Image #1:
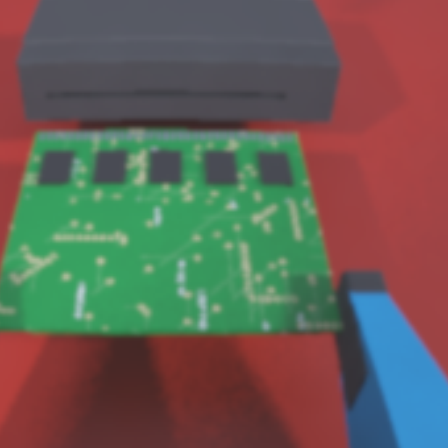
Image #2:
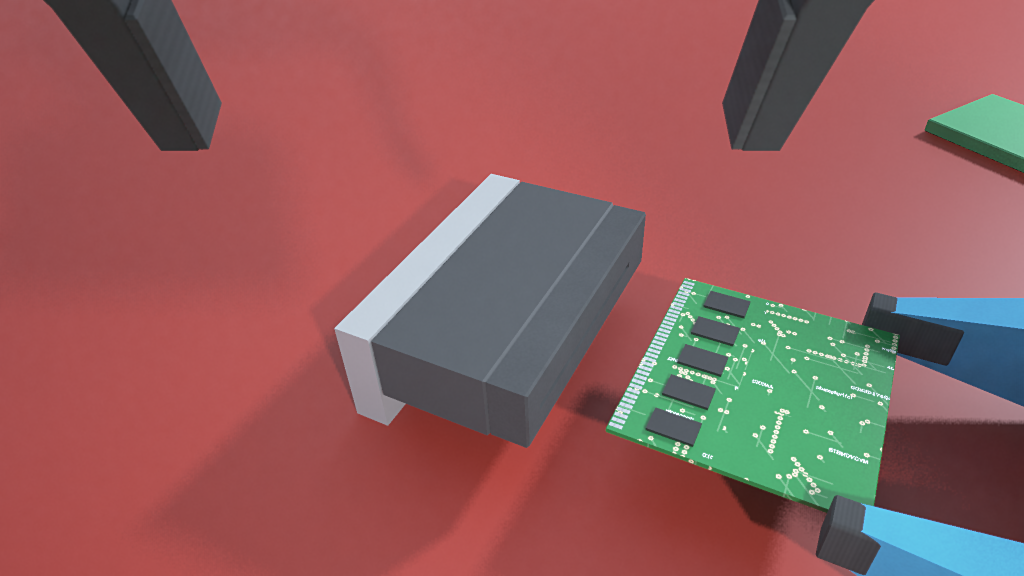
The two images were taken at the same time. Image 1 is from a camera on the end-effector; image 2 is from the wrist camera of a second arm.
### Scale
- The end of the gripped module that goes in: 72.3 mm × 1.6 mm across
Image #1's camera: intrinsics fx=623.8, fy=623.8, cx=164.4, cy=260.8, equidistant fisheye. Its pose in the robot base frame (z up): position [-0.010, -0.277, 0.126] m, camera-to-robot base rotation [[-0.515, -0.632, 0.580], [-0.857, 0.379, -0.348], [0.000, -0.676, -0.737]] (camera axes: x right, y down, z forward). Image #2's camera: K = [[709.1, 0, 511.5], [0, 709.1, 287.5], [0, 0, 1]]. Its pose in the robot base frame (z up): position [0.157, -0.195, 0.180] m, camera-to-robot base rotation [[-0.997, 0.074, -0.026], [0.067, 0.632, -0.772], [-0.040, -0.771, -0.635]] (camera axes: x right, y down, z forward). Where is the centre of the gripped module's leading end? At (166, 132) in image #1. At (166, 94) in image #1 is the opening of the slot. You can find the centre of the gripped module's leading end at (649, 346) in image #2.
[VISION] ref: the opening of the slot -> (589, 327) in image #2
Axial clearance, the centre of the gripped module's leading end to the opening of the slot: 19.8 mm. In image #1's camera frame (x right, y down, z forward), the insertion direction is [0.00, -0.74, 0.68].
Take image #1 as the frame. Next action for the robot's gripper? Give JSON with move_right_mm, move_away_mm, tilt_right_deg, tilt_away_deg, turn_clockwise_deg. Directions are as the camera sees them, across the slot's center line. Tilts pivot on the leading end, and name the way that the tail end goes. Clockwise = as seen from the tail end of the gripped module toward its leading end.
{"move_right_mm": -0.1, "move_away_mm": -0.1, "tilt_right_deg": 0, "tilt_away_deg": 0, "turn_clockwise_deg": 0}
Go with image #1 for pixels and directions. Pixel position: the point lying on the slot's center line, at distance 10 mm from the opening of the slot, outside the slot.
(166, 112)
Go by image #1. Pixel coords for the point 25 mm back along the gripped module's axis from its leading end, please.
(166, 192)
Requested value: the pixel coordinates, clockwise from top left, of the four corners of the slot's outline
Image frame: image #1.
(48, 93), (283, 93), (283, 99), (49, 99)
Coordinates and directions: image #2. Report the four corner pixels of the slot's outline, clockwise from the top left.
(628, 263), (628, 268), (541, 407), (541, 402)
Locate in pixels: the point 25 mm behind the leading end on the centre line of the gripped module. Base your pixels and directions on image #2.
(730, 371)
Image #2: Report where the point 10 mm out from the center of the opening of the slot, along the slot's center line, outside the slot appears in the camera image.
(619, 337)
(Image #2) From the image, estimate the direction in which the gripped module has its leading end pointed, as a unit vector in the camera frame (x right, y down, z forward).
[-0.89, -0.27, 0.38]
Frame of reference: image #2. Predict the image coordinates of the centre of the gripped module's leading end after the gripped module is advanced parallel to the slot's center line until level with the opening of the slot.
(589, 328)
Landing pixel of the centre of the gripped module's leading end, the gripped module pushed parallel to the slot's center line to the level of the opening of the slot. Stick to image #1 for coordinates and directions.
(166, 94)
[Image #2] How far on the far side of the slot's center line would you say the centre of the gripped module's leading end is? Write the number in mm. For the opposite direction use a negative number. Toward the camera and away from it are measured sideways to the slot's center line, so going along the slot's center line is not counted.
0.1
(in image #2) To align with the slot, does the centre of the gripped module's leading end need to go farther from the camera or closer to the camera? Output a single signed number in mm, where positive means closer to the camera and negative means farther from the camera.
0.1
